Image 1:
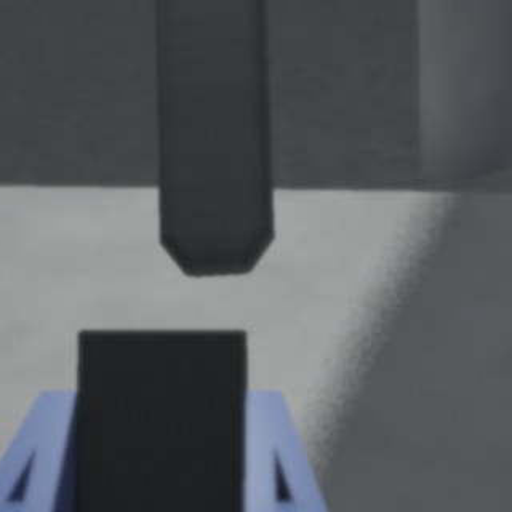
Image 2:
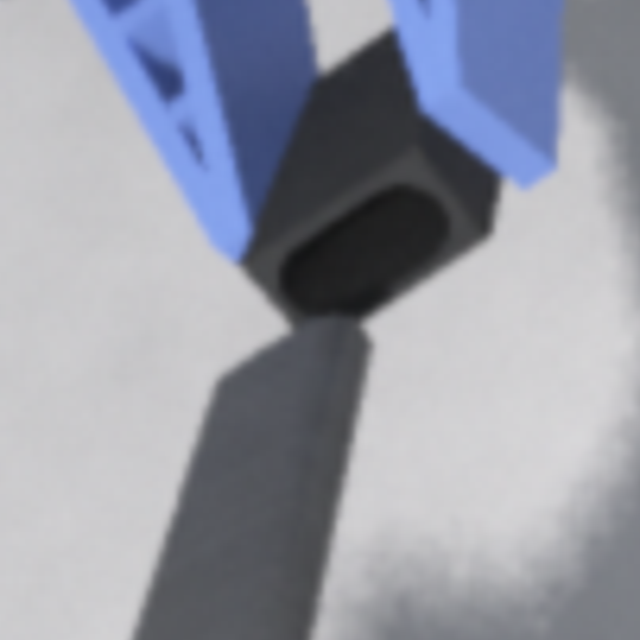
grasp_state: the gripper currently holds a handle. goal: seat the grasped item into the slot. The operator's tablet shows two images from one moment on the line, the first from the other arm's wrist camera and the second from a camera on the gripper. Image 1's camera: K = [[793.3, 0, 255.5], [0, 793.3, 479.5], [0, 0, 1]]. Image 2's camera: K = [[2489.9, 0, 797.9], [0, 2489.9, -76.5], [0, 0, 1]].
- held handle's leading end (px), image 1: (217, 270)
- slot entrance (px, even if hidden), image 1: (167, 341)
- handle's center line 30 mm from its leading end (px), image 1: (211, 46)
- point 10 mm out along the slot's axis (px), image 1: (168, 262)
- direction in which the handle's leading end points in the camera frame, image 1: [0.03, 0.99, -0.12]
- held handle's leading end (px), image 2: (298, 349)
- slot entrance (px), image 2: (364, 253)
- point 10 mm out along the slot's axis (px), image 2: (347, 307)
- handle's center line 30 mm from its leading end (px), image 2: (245, 548)
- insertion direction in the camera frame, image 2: [-0.03, -0.32, 0.95]
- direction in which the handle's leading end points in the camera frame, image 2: [-0.06, -0.31, 0.95]
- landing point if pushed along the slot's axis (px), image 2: (315, 297)
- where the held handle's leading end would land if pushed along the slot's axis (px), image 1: (217, 343)

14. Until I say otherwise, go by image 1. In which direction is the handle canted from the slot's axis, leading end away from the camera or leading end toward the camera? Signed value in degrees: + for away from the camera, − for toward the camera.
-1

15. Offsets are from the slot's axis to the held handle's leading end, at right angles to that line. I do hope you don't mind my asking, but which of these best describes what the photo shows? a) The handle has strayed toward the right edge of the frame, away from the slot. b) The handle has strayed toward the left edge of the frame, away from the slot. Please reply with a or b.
a

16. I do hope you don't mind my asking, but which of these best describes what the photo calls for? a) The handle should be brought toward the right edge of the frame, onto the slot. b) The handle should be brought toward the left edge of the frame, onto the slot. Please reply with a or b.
b

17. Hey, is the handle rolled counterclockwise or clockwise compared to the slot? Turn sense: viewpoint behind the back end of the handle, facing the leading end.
clockwise

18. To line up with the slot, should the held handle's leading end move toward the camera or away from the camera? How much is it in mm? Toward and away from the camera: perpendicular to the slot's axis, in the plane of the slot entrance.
toward, 0.4 mm

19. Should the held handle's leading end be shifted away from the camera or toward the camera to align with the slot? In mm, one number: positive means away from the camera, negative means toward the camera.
-0.4
